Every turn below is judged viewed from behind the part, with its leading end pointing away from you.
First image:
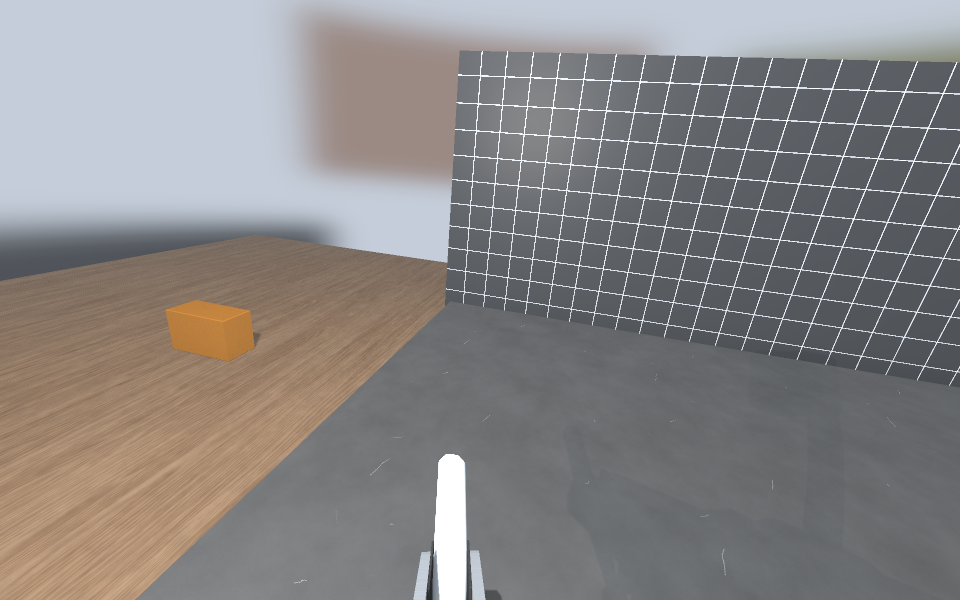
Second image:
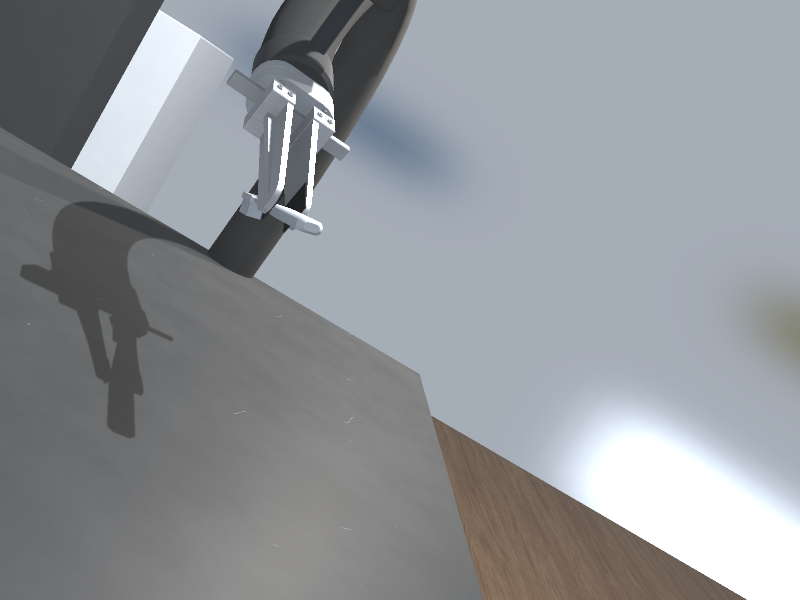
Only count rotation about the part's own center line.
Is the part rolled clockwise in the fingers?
yes
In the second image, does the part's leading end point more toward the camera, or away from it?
toward
